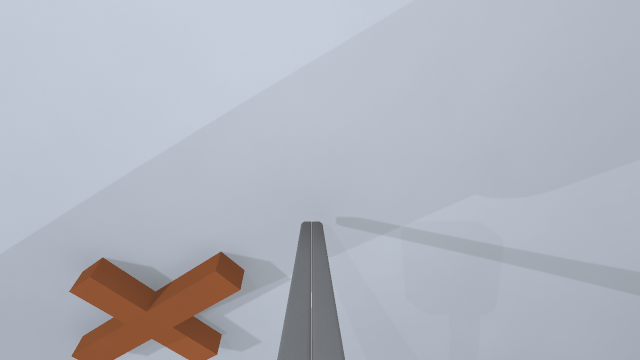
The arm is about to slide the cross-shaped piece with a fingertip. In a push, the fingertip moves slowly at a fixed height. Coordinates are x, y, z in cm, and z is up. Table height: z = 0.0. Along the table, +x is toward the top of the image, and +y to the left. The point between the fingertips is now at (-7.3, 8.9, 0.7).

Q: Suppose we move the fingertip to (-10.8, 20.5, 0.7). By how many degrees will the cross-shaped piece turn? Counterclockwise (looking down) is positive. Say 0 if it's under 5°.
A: 23

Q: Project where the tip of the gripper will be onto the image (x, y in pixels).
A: (66, 283)

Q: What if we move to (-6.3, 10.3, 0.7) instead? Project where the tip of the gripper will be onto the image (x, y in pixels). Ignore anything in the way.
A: (275, 205)

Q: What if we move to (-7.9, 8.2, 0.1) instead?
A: (327, 224)

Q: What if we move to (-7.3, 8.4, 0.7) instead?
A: (323, 224)

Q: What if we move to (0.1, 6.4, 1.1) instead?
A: (392, 46)
